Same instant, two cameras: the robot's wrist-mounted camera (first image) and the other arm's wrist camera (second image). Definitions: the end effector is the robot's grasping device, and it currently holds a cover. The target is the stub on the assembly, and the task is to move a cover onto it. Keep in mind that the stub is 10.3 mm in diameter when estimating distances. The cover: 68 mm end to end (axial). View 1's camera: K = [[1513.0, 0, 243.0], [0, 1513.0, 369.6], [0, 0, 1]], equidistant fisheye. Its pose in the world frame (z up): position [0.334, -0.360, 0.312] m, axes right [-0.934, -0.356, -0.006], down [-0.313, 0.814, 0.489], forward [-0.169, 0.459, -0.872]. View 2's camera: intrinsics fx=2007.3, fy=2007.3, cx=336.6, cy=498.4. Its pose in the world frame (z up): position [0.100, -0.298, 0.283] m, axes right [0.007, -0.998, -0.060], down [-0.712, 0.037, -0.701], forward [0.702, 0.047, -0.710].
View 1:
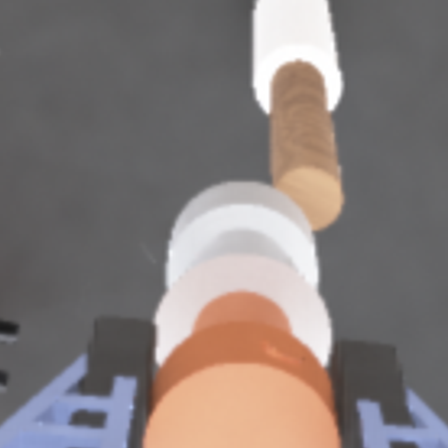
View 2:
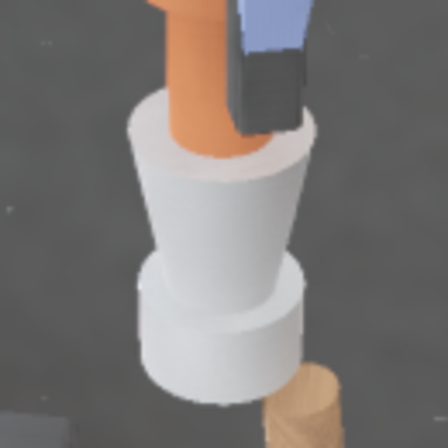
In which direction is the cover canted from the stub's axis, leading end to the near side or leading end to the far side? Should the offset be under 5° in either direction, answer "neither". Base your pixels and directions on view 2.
neither
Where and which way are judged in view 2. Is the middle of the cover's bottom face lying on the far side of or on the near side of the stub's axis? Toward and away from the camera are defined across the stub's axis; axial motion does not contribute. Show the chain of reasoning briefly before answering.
View 2: leading end at (221, 353), stub at (299, 388)
View 1: leading end at (242, 249), stub at (307, 199)
Let g be the gap along the axis, d the offset away from view 2's camera, and s the offset to the right in view 2
s ≈ -9.7 mm
In view 2 it looks 5.7 mm out along the axis: 0.74 g + 0.67 d + 0.02 s = 5.7
In view 1 it looks -10.3 mm across the axis (right is positive): -0.94 d + 0.34 s = -10.3
Solving: g = 1.2 mm, d = 7.4 mm
=> far side
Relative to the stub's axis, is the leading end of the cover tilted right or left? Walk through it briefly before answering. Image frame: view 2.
Leading end at (221, 353)
50 mm back along its center line: (222, 20)
If it were straight, that would be at (178, 27)
The difference has a component of 44.5 px right
At about 8.64 px/mm, that's 44.5 / 8.64 = 5.2 mm
Its rear end leans asin(5.2 / 50) = 6° that way, so its leading end points left
=> left
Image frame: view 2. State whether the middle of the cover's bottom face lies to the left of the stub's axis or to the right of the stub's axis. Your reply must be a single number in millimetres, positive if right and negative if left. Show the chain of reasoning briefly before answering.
Leading end at (221, 353), stub at (299, 388)
Gap along the axis ≈ 1.2 mm
Pushed straight on, it lands at (222, 360)
Its miss has a component of 73.4 px left
Scale that way ≈ 7.55 px/mm
Offset = 73.4 / 7.55 = 9.7 mm
=> -9.7
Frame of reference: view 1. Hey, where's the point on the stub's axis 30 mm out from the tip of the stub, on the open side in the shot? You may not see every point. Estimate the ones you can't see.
(314, 289)
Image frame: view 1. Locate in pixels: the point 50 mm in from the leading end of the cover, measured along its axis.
(241, 385)
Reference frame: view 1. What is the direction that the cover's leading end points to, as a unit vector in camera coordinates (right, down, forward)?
[0.00, -0.40, 0.92]
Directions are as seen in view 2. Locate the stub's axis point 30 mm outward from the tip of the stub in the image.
(281, 204)
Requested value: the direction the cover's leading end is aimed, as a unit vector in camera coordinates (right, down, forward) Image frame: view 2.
[-0.04, 0.72, 0.69]
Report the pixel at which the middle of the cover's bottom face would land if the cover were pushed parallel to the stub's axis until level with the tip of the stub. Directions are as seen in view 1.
(242, 245)
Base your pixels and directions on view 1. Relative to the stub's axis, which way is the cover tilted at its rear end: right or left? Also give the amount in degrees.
right, 1°
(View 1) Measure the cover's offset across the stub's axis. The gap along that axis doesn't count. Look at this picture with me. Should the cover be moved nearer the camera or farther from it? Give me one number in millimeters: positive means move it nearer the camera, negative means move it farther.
+7.2 mm
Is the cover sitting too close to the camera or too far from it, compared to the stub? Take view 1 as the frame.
Too far
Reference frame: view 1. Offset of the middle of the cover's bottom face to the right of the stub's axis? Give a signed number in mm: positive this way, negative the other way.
-9.9
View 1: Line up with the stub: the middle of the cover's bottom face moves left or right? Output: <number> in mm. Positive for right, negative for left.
+9.9
